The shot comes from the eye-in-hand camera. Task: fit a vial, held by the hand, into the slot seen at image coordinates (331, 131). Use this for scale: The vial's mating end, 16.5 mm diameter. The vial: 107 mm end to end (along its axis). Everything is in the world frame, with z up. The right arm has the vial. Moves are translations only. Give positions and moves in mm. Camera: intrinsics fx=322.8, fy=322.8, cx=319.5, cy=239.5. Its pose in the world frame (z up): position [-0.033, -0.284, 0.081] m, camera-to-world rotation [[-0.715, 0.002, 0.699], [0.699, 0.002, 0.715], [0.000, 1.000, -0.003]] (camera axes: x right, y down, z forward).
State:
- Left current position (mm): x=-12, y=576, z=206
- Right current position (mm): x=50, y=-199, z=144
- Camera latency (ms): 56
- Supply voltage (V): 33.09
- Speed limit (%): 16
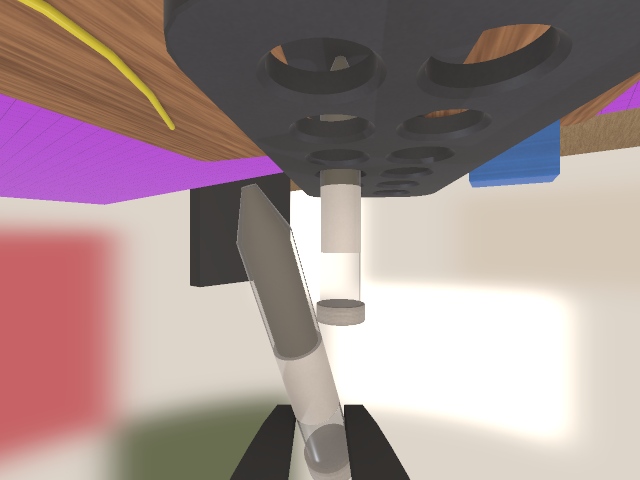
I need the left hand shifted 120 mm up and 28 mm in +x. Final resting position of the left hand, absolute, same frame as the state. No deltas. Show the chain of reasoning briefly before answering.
Now at x=-12, y=576, z=206
Move by x=28, y=0, z=120
x: -12 + 28 = 16
y: 576 + 0 = 576
z: 206 + 120 = 326
=> x=16, y=576, z=326
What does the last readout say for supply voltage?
33.09 V
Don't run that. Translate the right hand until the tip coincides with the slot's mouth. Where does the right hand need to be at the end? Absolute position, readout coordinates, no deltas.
x=27, y=-190, z=132
